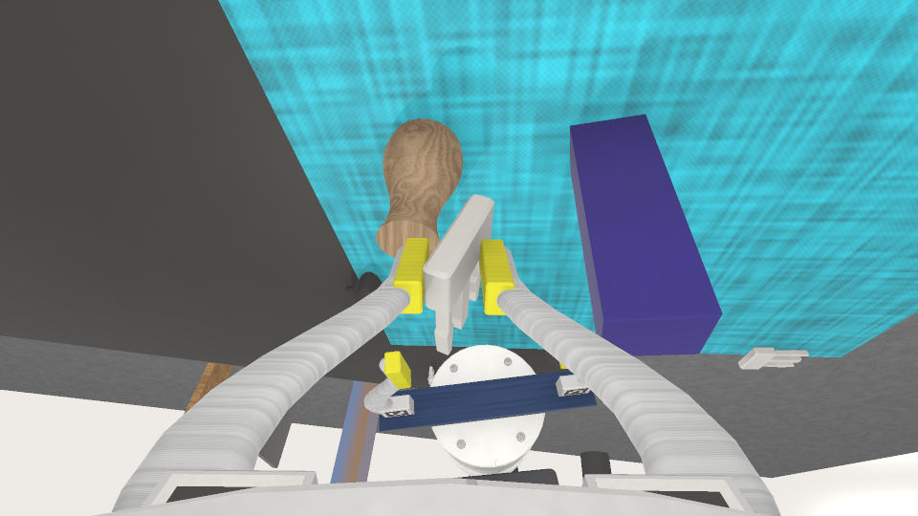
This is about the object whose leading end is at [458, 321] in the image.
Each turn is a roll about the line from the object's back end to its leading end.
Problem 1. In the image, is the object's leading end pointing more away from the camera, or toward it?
away
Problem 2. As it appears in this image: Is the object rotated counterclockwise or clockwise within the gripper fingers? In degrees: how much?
23° clockwise
